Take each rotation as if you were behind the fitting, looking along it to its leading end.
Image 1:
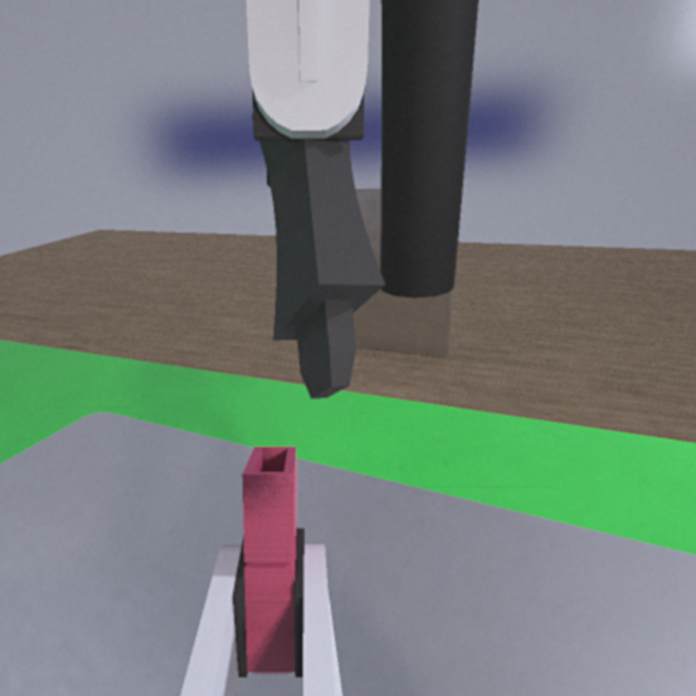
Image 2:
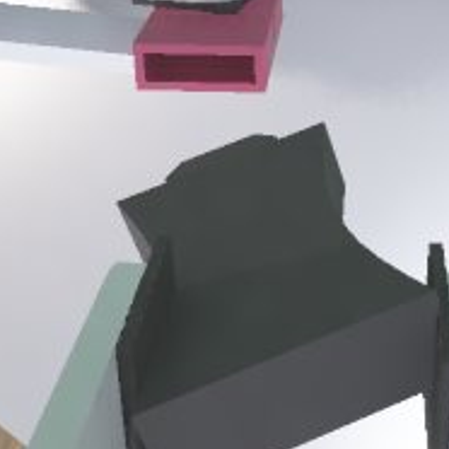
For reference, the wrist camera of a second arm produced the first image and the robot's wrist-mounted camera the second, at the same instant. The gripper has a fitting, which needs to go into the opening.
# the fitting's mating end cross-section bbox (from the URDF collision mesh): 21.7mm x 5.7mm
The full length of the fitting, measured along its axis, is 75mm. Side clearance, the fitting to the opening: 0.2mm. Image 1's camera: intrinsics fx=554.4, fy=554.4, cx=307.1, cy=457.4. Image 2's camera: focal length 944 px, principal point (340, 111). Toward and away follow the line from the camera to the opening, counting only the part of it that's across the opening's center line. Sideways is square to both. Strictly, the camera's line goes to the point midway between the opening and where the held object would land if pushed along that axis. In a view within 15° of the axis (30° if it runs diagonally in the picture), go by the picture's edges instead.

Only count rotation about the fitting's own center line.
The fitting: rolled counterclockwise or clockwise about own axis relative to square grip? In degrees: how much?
Counterclockwise, 18.1°
